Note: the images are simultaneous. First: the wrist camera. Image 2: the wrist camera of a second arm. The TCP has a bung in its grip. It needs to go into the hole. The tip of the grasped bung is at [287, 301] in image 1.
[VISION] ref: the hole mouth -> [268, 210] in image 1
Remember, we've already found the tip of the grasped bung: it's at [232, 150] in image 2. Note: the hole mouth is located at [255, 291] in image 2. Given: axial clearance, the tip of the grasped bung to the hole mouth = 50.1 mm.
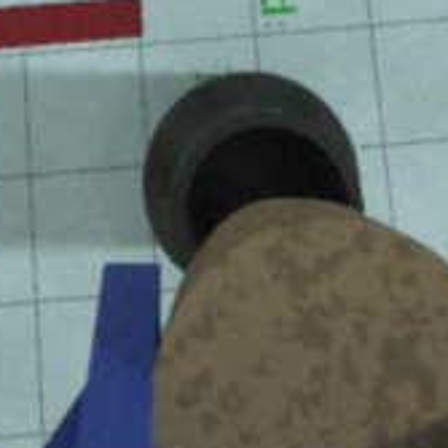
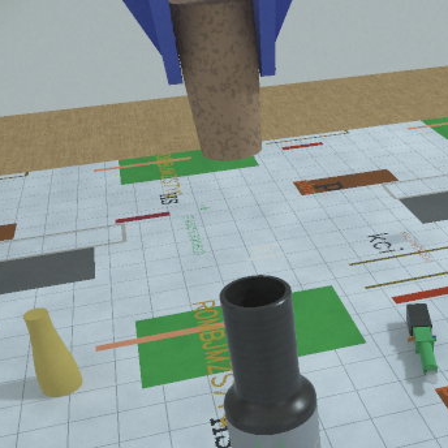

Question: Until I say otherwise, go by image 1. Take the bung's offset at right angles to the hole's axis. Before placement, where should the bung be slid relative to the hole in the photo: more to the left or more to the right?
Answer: It should be slid more to the right.
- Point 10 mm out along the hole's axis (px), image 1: [272, 218]
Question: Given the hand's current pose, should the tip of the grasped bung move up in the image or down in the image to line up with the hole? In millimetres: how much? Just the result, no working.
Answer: Up, 3 mm
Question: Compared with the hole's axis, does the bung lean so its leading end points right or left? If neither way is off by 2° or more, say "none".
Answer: none
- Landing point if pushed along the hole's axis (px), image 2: [252, 296]
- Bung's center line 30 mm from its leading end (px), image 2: [216, 39]
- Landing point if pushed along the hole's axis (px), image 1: [258, 236]
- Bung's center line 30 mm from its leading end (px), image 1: [319, 377]
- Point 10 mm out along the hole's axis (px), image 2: [251, 265]
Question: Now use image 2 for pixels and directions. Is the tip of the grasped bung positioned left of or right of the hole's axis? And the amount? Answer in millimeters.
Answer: Left, 1 mm
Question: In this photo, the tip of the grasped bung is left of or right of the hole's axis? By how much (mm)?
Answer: Left, 1 mm
